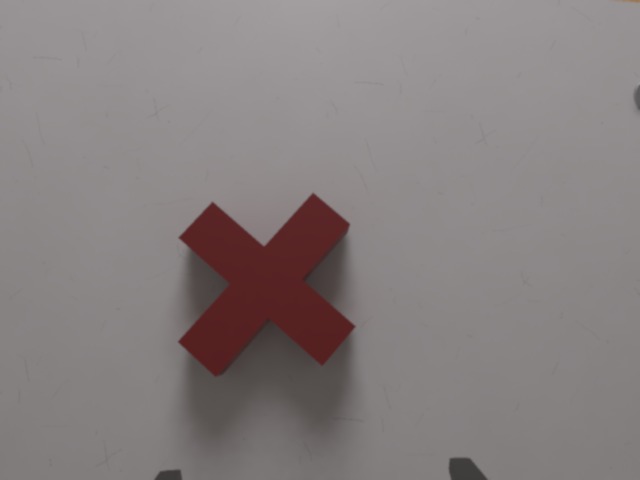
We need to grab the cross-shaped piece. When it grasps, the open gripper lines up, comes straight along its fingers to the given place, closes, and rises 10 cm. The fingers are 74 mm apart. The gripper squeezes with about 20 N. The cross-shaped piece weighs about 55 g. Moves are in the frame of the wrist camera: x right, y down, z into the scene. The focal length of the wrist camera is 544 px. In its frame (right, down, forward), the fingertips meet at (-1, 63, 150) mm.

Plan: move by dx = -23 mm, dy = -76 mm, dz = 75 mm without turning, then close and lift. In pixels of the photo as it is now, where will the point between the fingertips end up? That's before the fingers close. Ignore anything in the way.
(261, 209)

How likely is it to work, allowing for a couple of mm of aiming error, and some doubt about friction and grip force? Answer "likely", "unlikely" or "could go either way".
unlikely

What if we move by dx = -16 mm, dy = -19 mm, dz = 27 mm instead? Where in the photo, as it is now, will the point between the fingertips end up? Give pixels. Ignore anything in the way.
(266, 375)
